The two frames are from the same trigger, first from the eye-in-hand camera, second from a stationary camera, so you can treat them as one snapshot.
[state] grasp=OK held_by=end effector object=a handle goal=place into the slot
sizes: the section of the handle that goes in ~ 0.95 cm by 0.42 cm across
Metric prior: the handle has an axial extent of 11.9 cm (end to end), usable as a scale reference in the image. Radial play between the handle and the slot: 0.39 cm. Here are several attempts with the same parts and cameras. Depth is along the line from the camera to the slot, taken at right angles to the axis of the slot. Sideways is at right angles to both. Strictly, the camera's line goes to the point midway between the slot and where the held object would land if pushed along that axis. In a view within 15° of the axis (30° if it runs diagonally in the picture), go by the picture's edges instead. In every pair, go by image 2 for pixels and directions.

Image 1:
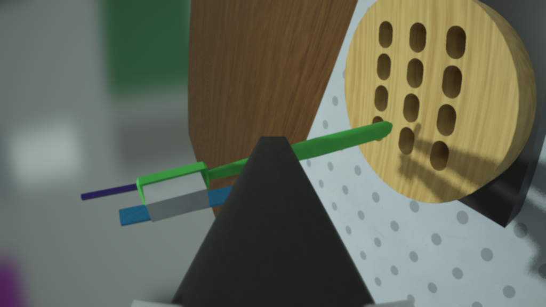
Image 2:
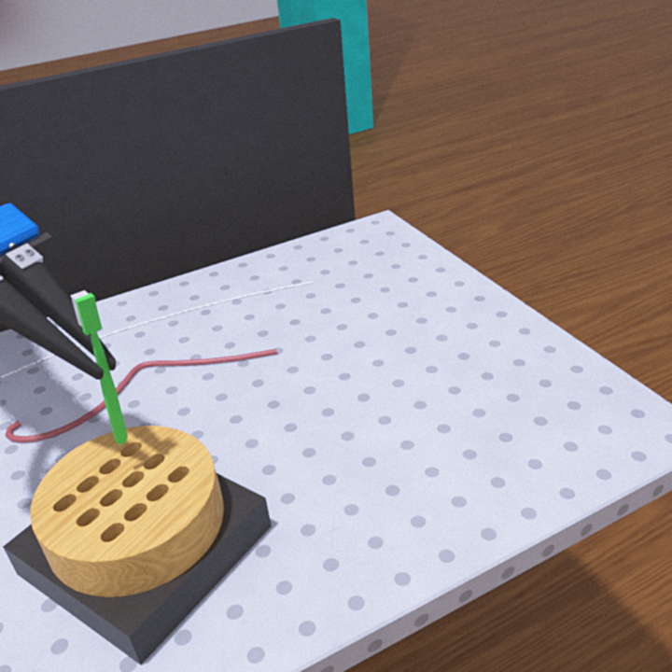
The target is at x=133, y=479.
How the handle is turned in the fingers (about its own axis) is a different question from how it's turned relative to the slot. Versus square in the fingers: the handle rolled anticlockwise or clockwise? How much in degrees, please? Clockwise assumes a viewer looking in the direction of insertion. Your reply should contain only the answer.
Clockwise, 14°
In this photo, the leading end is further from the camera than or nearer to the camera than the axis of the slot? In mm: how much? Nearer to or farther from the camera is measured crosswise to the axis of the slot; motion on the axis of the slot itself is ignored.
Further, 10.4 mm
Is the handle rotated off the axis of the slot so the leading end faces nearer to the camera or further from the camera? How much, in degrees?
Nearer, 2°
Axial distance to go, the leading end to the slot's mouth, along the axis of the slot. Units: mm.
26.8 mm

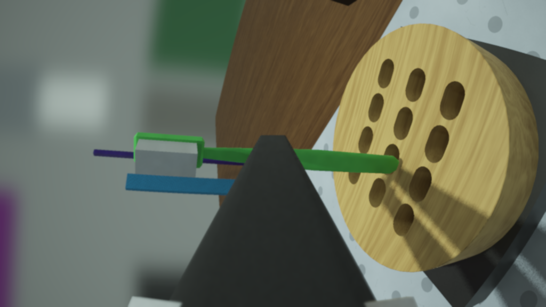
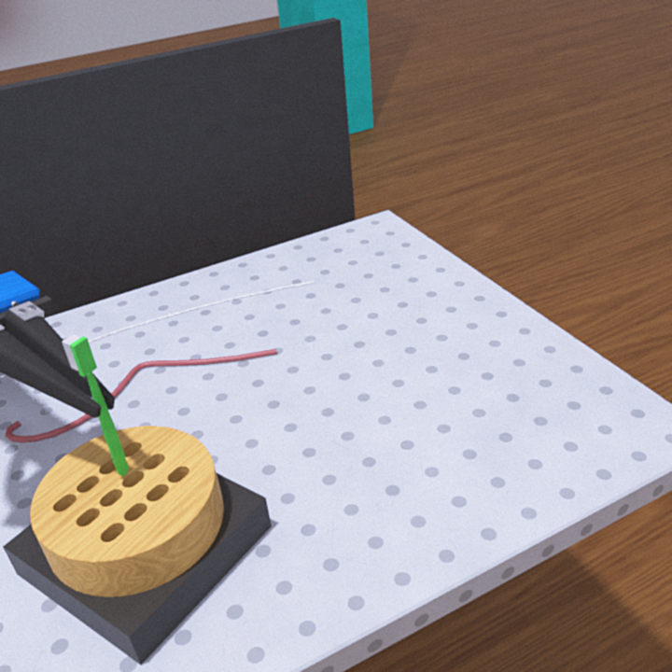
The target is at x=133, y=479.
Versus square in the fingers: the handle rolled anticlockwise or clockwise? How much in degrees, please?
Clockwise, 2°
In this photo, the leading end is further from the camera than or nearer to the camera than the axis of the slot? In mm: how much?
Further, 6.5 mm
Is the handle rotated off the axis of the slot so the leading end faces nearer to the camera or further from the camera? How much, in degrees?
0°
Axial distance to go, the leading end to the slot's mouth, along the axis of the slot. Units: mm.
2.1 mm
